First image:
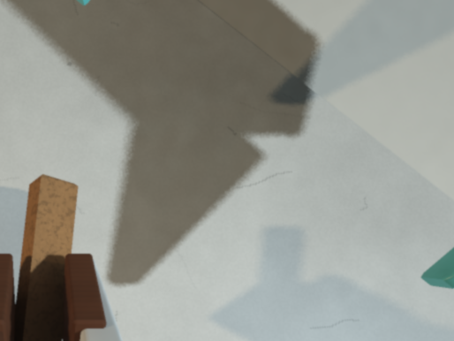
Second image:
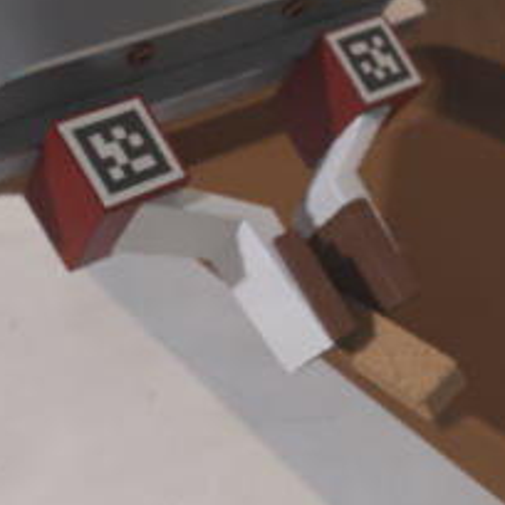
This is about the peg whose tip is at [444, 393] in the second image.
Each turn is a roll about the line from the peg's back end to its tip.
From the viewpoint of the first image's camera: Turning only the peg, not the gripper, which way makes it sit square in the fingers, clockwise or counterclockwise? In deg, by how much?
25 degrees counterclockwise
